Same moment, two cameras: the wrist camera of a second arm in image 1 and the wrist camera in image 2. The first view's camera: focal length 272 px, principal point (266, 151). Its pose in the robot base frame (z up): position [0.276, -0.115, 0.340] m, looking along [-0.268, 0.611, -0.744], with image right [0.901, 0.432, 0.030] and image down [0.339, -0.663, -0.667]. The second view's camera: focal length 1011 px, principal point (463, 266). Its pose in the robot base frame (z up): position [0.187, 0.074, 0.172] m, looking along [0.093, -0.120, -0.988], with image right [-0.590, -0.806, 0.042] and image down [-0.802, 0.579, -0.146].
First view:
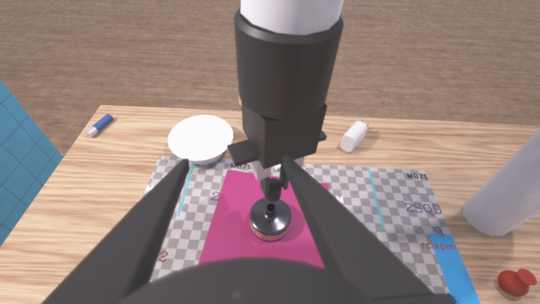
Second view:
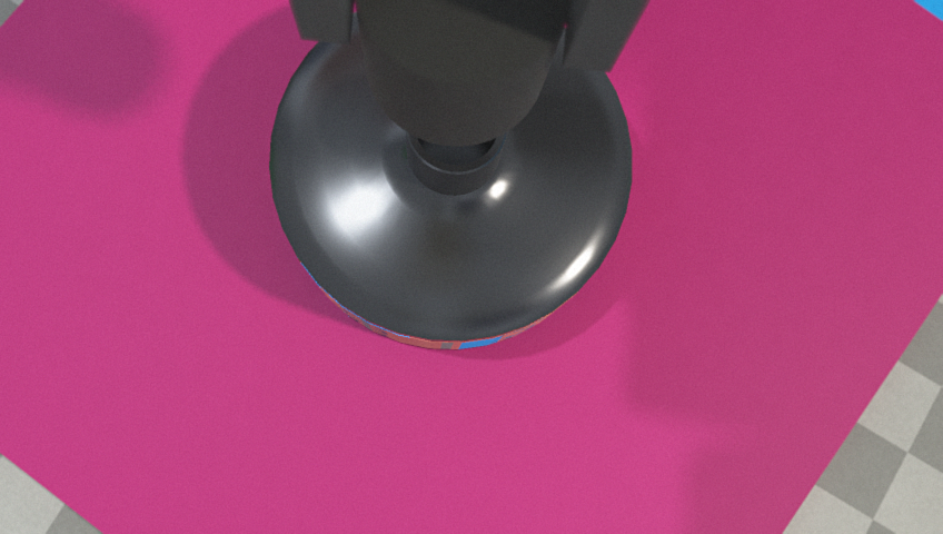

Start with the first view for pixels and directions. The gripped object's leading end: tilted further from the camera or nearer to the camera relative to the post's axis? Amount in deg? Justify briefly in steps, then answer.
If it were straight, the gripped object would be seen about 33° from end-on
It's seen about 33° from end-on
Its top leans 33 - 33 = 0°
So: 0°
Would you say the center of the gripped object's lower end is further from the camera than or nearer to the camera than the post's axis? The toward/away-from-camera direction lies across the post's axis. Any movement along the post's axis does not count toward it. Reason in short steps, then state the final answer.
The first view: leading end at (272, 194), post at (271, 207)
The second view: leading end at (456, 59), post at (456, 124)
Let g be the gap along the axis, d the offset away from the first view's camera, and s the offset to the right in the first view
s ≈ 0.4 mm
In the first view it looks 14.6 mm out along the axis: 0.51 g + 0.86 d = 14.6
In the second view it looks 6.7 mm out along the axis: 0.28 g - 0.86 d + 0.42 s = 6.7
Solving: g = 26.7 mm, d = 1.1 mm
So: Further
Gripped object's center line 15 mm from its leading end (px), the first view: (273, 187)
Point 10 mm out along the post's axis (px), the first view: (271, 203)
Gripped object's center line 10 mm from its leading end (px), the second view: (459, 22)
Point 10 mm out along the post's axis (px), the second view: (459, 100)
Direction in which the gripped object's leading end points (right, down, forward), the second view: [-0.04, 0.15, 0.99]
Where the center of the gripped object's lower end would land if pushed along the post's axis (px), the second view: (448, 130)
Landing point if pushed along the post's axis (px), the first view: (271, 206)
